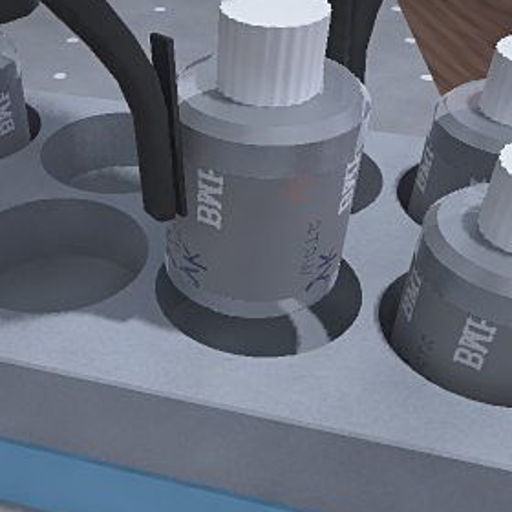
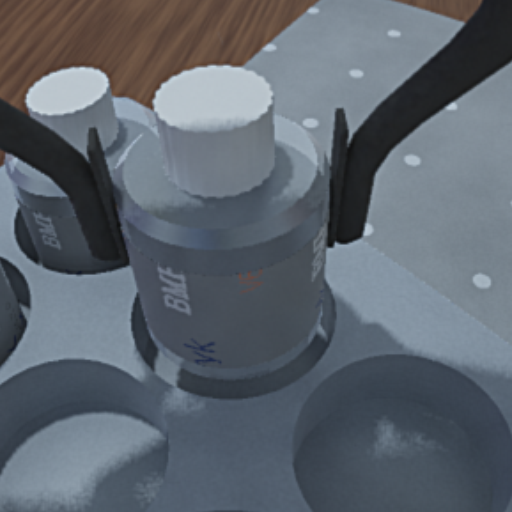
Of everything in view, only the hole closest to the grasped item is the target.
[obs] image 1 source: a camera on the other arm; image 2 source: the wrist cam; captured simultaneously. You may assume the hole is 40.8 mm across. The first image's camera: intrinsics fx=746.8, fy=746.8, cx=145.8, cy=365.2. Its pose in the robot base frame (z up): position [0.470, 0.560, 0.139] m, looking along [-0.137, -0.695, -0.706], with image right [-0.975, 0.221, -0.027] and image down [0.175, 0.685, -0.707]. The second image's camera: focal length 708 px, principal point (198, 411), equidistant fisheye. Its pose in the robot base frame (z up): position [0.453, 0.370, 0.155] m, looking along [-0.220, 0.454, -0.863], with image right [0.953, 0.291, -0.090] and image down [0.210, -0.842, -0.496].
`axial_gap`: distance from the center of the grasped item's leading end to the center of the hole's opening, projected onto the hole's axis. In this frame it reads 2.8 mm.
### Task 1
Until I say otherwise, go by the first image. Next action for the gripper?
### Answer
It's lined up and straight, so slide it straight in.
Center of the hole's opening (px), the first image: (257, 285)
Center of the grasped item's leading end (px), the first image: (250, 269)
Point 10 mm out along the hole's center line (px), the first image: (261, 244)
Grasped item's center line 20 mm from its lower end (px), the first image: (258, 179)
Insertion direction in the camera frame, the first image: [0.03, 0.71, 0.71]
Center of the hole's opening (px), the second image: (232, 310)
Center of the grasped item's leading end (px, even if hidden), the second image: (234, 311)
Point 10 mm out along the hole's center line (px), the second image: (230, 277)
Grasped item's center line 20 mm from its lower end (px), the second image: (227, 239)
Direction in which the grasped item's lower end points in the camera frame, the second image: [0.10, 0.50, 0.86]
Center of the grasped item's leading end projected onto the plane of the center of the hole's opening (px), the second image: (234, 320)
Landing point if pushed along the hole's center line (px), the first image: (249, 280)
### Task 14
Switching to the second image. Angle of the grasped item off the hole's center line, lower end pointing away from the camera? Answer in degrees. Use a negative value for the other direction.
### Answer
0
